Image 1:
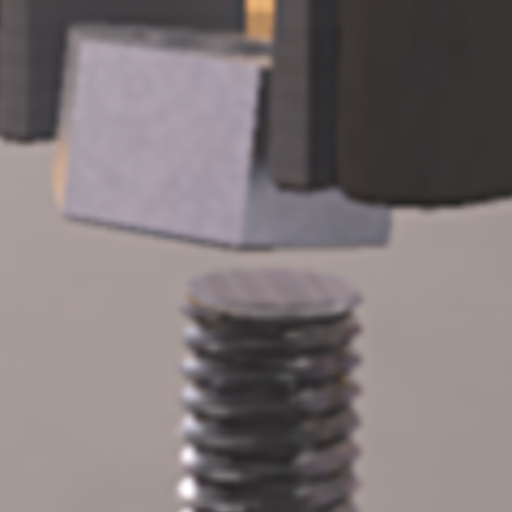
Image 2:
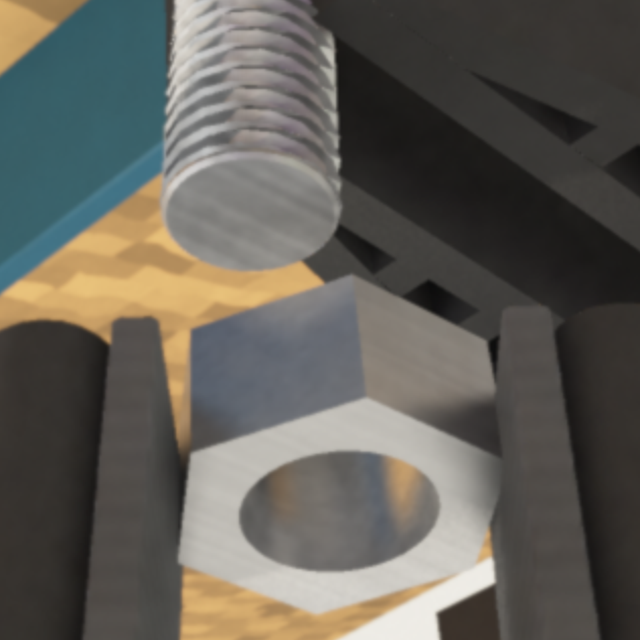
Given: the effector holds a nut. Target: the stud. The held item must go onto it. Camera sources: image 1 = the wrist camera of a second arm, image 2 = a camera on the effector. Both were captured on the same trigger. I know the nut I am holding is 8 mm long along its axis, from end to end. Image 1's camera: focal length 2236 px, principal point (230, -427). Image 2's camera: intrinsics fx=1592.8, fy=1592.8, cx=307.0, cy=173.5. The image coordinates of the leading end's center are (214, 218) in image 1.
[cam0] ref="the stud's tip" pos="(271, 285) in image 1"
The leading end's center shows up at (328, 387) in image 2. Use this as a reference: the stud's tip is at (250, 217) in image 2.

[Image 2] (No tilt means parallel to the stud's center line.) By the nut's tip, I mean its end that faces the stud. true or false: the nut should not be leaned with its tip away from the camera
true

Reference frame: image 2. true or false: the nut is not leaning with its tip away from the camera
false

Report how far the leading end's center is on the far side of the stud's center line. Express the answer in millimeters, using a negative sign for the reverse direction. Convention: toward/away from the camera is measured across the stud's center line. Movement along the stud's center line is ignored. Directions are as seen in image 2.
8.5

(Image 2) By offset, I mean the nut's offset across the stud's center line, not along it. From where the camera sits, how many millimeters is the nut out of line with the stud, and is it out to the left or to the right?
4.2 mm, to the right

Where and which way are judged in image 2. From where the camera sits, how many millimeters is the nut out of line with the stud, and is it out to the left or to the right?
4.2 mm, to the right

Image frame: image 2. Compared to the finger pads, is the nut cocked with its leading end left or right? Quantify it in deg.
3° left

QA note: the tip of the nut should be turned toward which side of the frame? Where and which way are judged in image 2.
Right

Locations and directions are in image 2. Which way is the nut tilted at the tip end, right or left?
Left
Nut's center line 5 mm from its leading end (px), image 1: (225, 116)
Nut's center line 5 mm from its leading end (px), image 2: (334, 459)
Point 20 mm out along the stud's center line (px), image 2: (245, 547)
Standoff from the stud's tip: 5.1 mm
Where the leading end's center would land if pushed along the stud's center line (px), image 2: (326, 315)
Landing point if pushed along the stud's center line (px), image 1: (212, 322)
